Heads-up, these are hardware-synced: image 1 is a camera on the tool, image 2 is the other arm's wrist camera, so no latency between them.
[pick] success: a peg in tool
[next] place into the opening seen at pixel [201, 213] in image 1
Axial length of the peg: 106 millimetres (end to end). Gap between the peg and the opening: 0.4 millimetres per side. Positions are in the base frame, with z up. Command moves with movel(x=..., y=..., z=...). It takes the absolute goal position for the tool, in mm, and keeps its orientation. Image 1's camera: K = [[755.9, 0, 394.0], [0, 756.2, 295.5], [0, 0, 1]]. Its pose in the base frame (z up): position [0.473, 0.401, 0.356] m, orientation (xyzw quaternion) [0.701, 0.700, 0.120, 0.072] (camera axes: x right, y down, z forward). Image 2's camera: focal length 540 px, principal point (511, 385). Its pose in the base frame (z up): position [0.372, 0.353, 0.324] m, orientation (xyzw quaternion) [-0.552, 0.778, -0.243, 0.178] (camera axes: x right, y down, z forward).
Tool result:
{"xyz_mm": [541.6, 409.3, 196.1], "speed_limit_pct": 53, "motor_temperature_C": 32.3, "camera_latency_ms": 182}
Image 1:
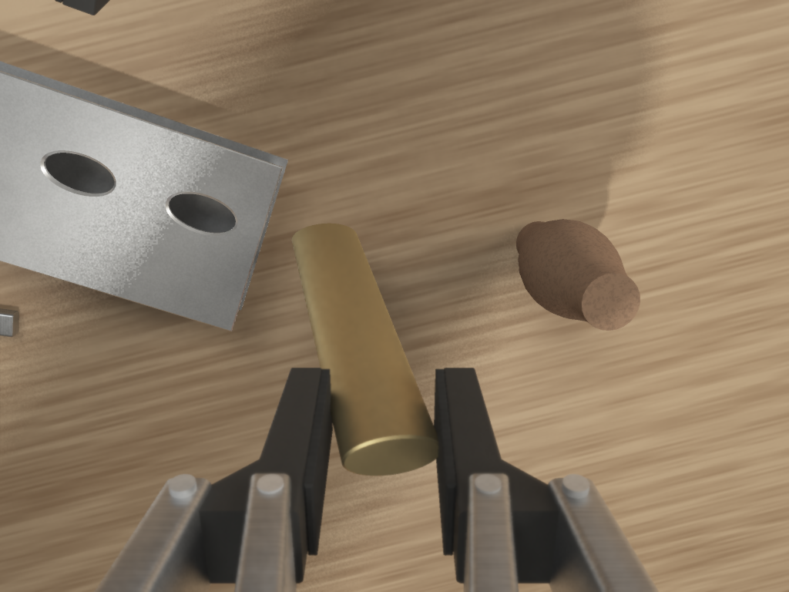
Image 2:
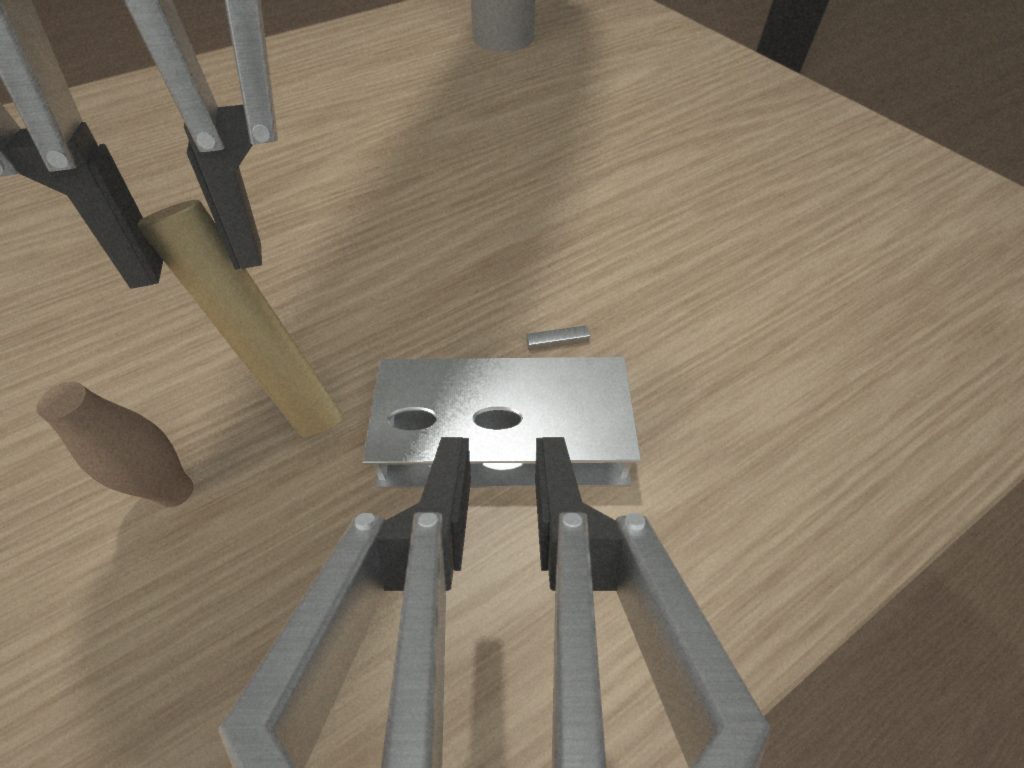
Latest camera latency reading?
182 ms
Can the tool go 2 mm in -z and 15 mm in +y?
movel(x=541.6, y=424.3, z=194.1)
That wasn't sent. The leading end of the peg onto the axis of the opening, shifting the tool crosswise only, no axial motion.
movel(x=534.5, y=369.5, z=196.1)
